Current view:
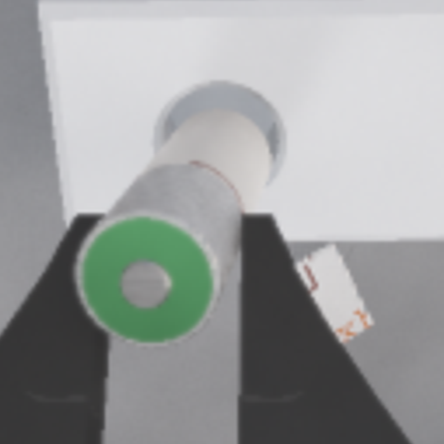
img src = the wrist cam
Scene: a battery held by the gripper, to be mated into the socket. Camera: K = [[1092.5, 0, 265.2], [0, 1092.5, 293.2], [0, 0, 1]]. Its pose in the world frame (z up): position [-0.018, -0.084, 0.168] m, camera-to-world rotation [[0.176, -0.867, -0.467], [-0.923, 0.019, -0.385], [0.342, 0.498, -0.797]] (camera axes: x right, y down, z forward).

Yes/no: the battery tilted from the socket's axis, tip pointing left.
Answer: No

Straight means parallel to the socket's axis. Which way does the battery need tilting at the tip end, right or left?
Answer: Left

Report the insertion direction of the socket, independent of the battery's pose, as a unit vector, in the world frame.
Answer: [0.07, -0.34, -0.94]

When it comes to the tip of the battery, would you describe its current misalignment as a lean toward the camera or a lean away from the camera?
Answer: Away

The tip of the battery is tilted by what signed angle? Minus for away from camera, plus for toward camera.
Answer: -11°

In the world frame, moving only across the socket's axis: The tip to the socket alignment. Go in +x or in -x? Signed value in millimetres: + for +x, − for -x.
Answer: 2
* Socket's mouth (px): (220, 144)
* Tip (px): (219, 159)
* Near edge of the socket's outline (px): (224, 89)
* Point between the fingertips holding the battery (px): (177, 228)
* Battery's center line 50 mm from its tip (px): (146, 281)
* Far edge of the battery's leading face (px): (214, 208)
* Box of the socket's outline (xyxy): [161, 89, 278, 196]
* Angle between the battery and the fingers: 40°
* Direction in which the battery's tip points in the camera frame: [0.10, -0.35, 0.93]
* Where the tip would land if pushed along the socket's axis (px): (220, 154)
